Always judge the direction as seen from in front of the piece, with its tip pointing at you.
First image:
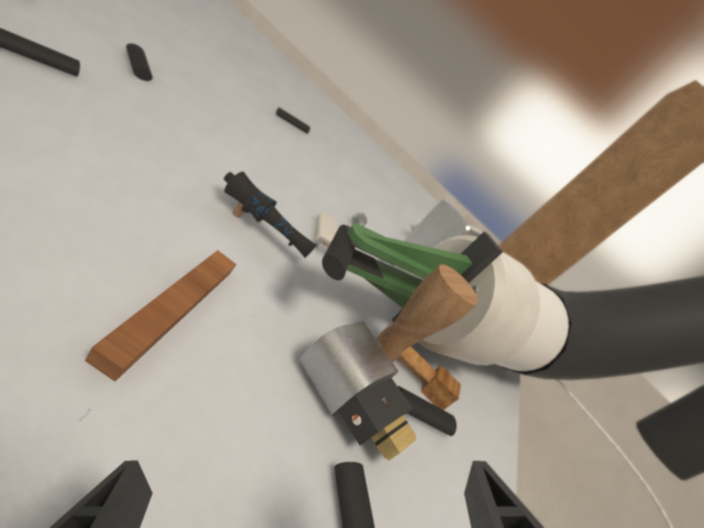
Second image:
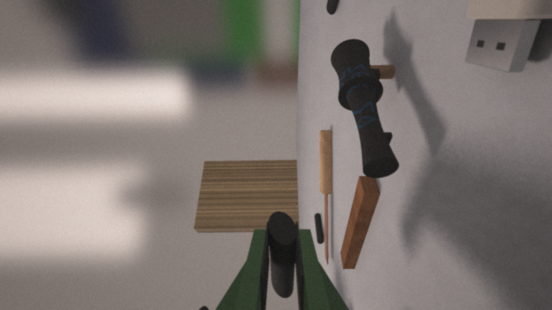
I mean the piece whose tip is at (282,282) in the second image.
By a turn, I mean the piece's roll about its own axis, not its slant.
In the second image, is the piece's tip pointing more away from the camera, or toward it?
away

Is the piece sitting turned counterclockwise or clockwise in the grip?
clockwise

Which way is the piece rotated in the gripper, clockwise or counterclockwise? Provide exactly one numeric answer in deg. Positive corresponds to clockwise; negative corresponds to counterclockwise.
+19
